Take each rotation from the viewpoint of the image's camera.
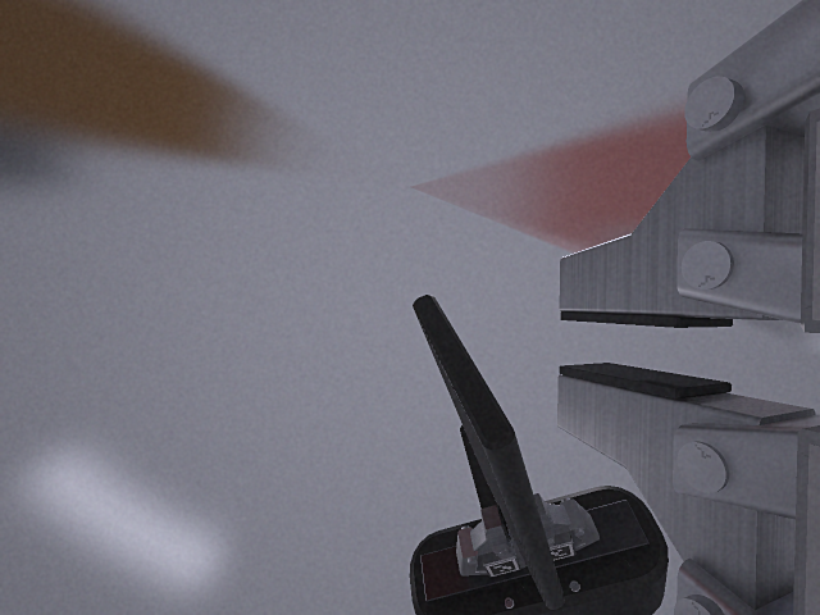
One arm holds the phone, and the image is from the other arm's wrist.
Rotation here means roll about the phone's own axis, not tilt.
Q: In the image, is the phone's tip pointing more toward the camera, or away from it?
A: toward
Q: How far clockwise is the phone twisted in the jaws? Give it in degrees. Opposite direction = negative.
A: -10.1
